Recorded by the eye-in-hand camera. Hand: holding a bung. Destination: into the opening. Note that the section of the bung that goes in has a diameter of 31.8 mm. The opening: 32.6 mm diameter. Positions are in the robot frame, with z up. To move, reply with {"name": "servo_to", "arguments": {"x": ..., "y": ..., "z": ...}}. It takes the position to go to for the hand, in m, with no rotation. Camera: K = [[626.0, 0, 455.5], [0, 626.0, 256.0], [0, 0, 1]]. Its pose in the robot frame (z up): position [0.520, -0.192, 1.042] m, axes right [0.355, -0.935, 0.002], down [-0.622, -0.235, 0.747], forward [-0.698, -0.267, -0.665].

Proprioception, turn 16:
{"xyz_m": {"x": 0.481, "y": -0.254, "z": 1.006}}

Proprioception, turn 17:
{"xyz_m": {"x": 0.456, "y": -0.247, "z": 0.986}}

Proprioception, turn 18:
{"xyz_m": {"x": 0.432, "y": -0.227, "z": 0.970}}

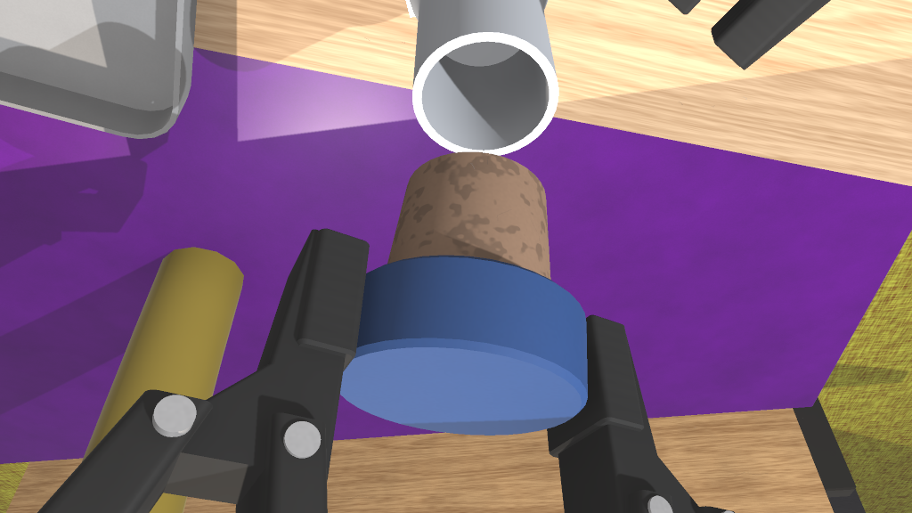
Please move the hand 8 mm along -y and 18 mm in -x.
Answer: {"name": "servo_to", "arguments": {"x": 0.414, "y": -0.235, "z": 0.970}}
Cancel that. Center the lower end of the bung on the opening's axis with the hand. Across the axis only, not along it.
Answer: {"name": "servo_to", "arguments": {"x": 0.430, "y": -0.231, "z": 0.970}}
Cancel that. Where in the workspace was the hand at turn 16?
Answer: {"x": 0.481, "y": -0.254, "z": 1.006}
